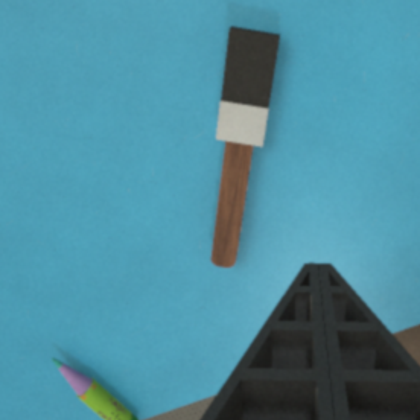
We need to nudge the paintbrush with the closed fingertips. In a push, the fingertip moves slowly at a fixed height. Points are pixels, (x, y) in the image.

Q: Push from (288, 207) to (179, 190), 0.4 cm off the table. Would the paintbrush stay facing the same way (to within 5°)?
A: No

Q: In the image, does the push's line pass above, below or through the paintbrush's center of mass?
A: Below it

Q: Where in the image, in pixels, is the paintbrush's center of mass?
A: (239, 145)

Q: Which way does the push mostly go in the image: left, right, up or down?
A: left
